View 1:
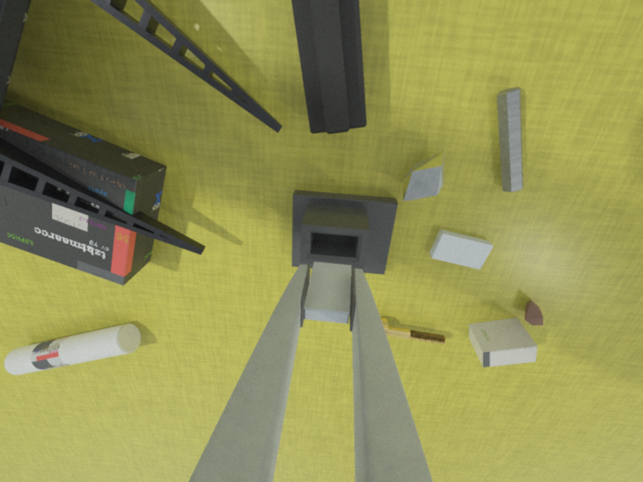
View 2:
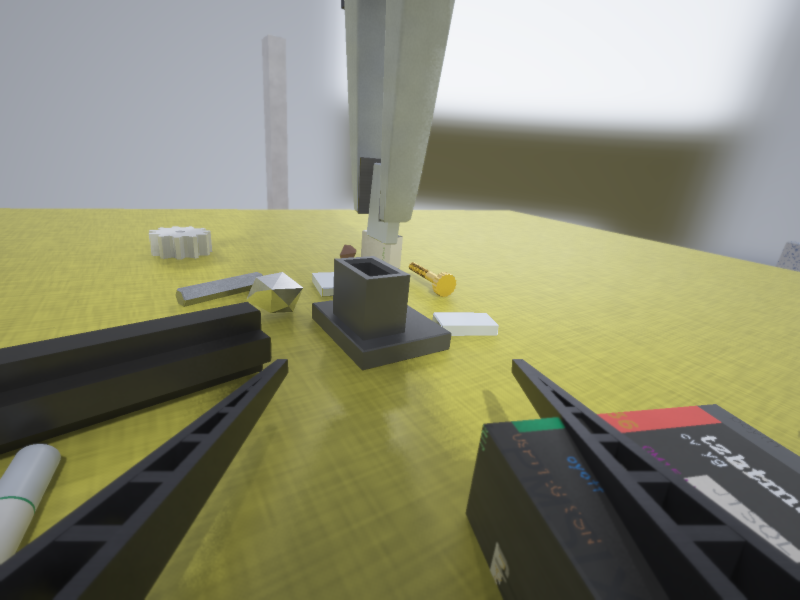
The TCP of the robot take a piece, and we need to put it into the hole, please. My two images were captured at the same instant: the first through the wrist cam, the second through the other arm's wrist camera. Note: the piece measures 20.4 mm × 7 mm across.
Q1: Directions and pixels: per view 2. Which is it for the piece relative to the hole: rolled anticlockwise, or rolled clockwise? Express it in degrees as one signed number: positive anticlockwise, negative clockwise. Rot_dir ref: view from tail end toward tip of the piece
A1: 0
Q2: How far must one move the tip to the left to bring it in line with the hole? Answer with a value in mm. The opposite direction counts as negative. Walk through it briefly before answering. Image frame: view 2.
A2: Tip at [381, 240], hole at [370, 266]
Gap along the axis ≈ 14.2 mm
Pushed straight in, it lands at [379, 265]
Its miss has a component of 8.5 px to the right
Scale that way ≈ 1.84 px/mm
Offset = 8.5 / 1.84 = 4.6 mm
So: 4.6
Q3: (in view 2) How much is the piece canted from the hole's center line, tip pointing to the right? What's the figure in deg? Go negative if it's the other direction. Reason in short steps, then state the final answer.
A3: Tip at [381, 240]
10 mm back along its center line: [383, 221]
If it were straight, that would be at [382, 221]
The difference has a component of 0.9 px to the right
At about 1.91 px/mm, that's 0.9 / 1.91 = 0.5 mm
Its tail end leans asin(0.5 / 10) = 3° that way, so its tip points to the left
So: -3
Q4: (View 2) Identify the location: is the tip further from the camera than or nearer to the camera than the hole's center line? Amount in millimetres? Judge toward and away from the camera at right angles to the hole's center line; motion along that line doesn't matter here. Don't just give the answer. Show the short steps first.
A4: View 2: tip at [381, 240], hole at [370, 266]
View 1: tip at [332, 267], hole at [333, 247]
Let g be the gap along the axis, d the offset away from view 2's camera, and s the offset to the right in view 2
s ≈ 4.6 mm
In view 2 it looks 14.4 mm out along the axis: 0.96 g + 0.27 d = 14.4
In view 1 it looks 0.1 mm across the axis (right is positive): 0.86 d - 0.51 s = 0.1
Solving: g = 14.2 mm, d = 2.8 mm
So: Further, 2.8 mm
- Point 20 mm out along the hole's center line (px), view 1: [332, 265]
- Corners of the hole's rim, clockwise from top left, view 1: [310, 234], [358, 238], [356, 259], [309, 255]
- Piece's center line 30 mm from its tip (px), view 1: [327, 304]
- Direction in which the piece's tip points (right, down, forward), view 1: [0.09, -0.50, 0.86]
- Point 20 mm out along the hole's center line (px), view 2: [373, 229]
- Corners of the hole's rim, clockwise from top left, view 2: [347, 260], [370, 259], [395, 272], [371, 275]
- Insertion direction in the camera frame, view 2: [-0.09, 0.93, 0.35]
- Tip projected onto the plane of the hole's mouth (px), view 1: [333, 255]
